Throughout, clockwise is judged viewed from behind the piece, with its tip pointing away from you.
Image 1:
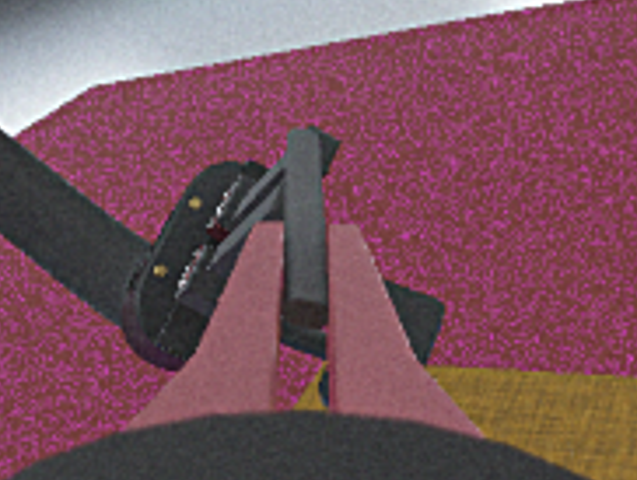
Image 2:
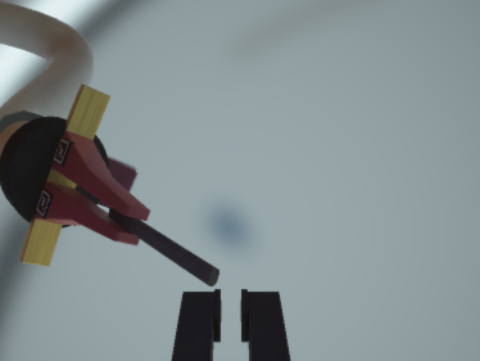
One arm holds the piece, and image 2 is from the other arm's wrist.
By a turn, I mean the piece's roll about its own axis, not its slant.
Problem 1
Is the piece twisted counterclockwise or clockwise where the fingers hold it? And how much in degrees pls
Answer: 13° clockwise
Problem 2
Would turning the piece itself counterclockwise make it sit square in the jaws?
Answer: Yes
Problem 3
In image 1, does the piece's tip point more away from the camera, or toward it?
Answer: Away
